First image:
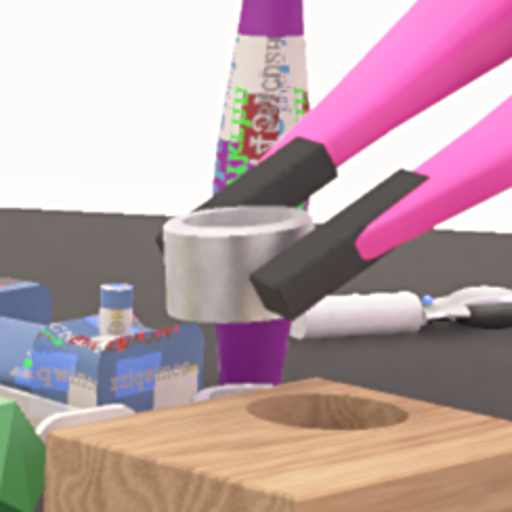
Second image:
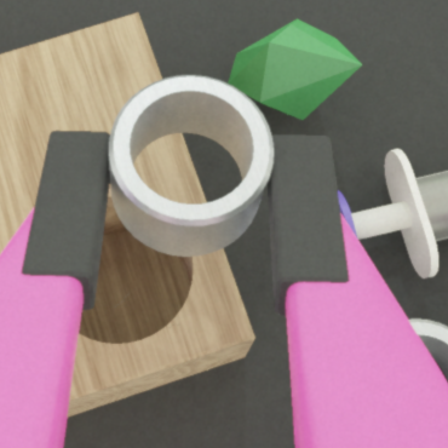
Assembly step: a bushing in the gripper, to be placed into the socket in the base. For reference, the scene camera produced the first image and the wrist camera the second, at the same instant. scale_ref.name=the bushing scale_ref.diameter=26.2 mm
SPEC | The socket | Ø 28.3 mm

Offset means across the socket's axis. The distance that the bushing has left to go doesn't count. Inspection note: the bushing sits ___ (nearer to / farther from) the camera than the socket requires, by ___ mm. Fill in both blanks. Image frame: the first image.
Farther from, 5.1 mm
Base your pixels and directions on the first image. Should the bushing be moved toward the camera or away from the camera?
toward the camera
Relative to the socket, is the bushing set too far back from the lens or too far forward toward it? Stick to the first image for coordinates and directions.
Too far back from the lens, 5.1 mm.
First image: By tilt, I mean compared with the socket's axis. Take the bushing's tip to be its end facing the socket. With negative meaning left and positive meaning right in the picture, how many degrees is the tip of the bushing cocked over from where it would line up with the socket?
5°
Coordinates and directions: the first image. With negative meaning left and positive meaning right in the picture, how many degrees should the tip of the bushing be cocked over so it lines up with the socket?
-5°
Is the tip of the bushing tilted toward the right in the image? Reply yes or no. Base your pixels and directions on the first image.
yes
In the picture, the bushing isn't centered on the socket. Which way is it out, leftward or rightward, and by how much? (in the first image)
Leftward, 16.0 mm
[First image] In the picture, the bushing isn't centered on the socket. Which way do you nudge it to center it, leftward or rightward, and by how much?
Rightward, 16.0 mm
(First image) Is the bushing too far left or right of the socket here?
left
